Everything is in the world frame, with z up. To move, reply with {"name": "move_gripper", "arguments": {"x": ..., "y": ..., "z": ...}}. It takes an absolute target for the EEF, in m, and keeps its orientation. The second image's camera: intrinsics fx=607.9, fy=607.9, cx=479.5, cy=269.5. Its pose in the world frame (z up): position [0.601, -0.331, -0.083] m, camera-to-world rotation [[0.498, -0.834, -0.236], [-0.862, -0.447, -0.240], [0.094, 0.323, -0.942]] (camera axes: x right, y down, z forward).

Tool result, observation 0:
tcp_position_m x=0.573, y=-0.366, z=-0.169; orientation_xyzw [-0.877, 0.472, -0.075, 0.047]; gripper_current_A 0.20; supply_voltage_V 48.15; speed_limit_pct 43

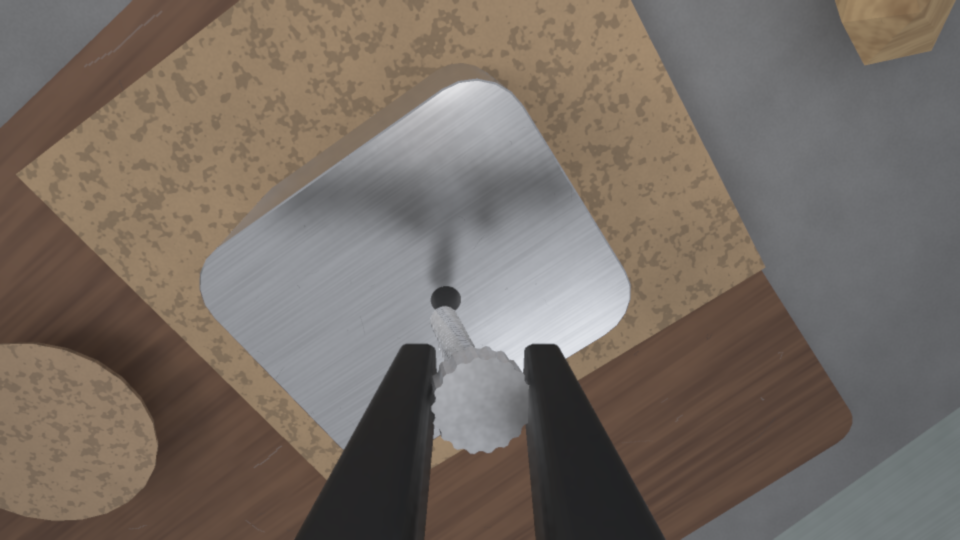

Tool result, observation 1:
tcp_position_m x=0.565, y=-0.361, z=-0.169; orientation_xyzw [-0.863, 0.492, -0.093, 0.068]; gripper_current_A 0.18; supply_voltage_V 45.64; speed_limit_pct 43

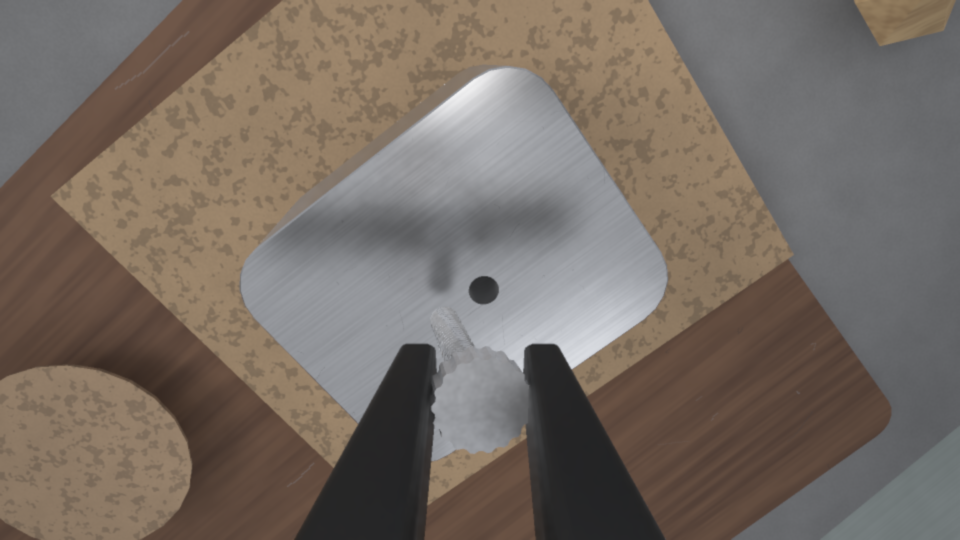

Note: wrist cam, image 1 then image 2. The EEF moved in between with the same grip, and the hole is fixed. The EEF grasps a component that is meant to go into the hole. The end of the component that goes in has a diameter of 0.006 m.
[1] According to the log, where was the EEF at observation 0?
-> x=0.573, y=-0.366, z=-0.169
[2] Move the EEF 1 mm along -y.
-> {"name": "move_gripper", "arguments": {"x": 0.565, "y": -0.362, "z": -0.169}}
